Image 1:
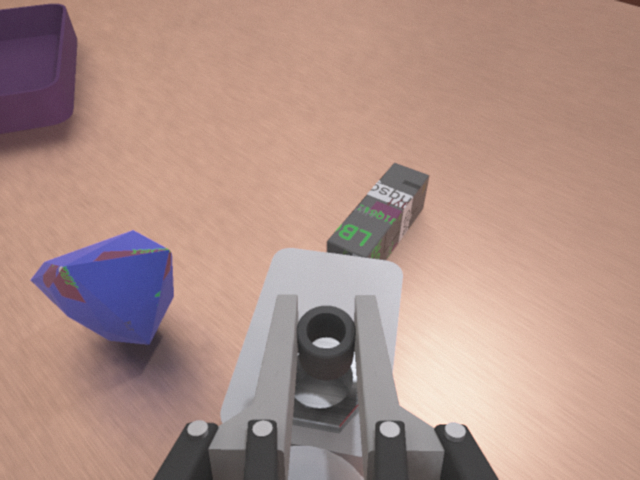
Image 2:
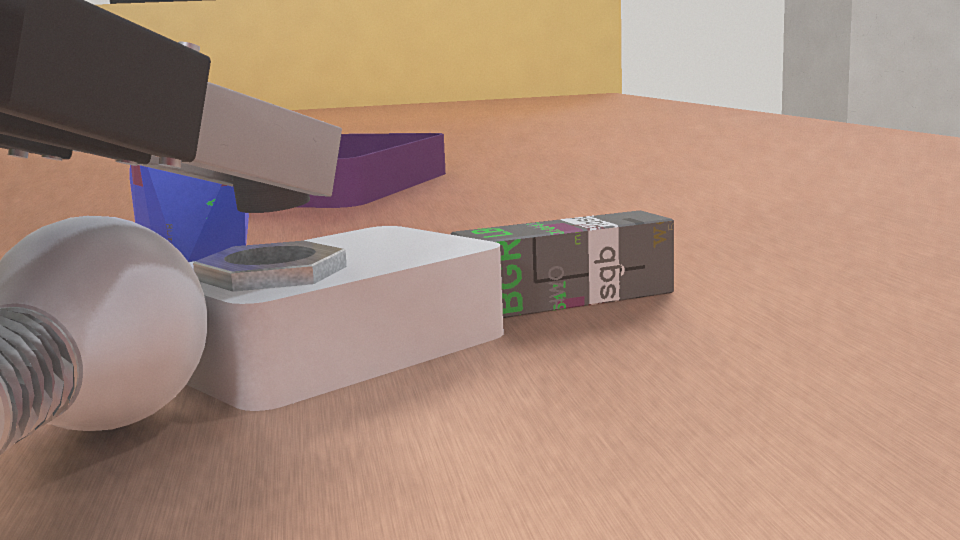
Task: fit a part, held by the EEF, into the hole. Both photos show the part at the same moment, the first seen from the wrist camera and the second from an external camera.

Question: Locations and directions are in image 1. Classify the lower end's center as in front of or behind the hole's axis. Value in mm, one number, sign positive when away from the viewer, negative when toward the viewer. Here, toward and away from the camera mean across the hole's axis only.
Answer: 0.9
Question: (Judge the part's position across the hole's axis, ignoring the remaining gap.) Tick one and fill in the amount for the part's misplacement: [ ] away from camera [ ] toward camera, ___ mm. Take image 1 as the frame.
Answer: Away from camera, 0.9 mm
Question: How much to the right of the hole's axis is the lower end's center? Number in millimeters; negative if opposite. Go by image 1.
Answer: 2.2
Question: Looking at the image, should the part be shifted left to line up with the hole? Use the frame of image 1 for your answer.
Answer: Yes
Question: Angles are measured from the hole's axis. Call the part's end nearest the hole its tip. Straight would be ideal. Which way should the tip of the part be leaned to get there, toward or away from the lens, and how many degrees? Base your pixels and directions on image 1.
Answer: Toward the lens, 5°
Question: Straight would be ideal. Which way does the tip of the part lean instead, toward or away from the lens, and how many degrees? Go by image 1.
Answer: Away from the lens, 5°
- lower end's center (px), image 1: (326, 354)
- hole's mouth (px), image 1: (320, 376)
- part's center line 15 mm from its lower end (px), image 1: (326, 333)
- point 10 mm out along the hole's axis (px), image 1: (319, 362)
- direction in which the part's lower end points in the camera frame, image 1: [0.01, 0.62, 0.78]
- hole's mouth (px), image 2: (270, 254)
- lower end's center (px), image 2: (273, 204)
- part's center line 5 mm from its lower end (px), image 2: (270, 185)
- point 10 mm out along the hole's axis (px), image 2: (267, 218)
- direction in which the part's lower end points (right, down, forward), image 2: [0.09, 0.95, 0.29]
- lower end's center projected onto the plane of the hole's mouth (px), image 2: (278, 255)
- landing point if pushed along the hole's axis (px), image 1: (326, 374)
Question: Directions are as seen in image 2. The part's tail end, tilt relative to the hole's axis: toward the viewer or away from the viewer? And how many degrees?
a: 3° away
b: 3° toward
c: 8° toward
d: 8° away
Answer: b
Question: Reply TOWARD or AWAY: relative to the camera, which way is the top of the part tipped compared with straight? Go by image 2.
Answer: TOWARD
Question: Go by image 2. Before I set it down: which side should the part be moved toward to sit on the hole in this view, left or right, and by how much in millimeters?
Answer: Left, 2.1 millimeters
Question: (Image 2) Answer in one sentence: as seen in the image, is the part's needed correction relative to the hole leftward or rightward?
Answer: Its needed correction is leftward.
